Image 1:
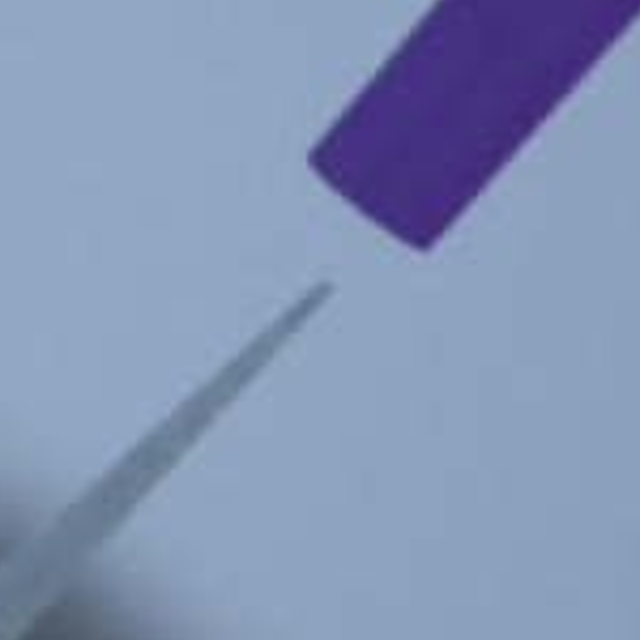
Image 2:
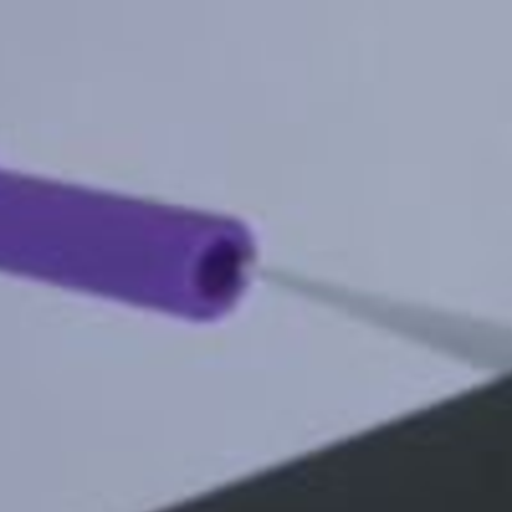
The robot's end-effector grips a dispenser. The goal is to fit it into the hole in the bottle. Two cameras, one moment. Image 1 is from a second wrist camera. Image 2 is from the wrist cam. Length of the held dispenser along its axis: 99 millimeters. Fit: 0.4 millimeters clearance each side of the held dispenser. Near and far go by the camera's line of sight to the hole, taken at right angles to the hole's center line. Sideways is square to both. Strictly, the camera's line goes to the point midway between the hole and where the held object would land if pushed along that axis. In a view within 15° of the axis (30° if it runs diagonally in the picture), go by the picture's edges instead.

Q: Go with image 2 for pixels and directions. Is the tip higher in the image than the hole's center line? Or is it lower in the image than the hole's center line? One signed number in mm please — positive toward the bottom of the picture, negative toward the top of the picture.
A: -0.8
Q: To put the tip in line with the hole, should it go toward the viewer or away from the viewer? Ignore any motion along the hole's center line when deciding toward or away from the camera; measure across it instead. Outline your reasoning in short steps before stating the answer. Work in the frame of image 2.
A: Image 2: tip at [243, 266], hole at [219, 269]
Image 1: tip at [328, 283], hole at [364, 205]
Let g be the gap along the axis, d the offset away from image 2's camera, and s the offset downward in image 2
s ≈ -0.8 mm
In image 2 it looks 2.3 mm out along the axis: 0.73 g + 0.68 d = 2.3
In image 1 it looks 6.1 mm out along the axis: 0.99 g - 0.11 d + 0.04 s = 6.1
Solving: g = 5.9 mm, d = -2.9 mm
Answer: Away
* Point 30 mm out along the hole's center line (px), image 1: [118, 489]
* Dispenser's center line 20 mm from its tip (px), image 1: [147, 462]
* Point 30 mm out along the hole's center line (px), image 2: [440, 320]
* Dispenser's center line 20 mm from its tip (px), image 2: [391, 314]
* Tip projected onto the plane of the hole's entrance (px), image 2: [202, 257]
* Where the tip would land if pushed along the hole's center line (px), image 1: [381, 223]
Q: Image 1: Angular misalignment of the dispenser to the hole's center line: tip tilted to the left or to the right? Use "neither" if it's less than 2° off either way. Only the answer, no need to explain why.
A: Right
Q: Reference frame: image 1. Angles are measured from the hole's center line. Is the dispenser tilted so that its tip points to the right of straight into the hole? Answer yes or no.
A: yes
